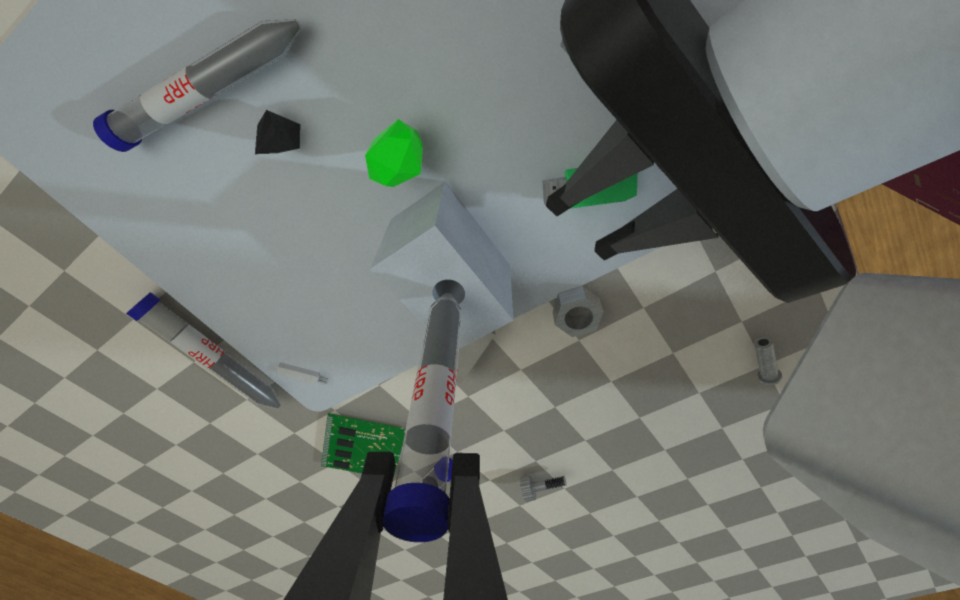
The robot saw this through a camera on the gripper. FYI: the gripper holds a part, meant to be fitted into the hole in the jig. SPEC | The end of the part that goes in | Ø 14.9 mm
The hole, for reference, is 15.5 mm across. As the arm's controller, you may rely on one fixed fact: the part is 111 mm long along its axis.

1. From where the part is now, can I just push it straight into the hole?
Yes. It's lined up and straight, so guide it straight in.
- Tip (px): (447,296)
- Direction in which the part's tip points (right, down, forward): [0.02, -0.57, 0.82]
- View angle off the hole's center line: 34.2°
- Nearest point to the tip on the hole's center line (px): (448,296)
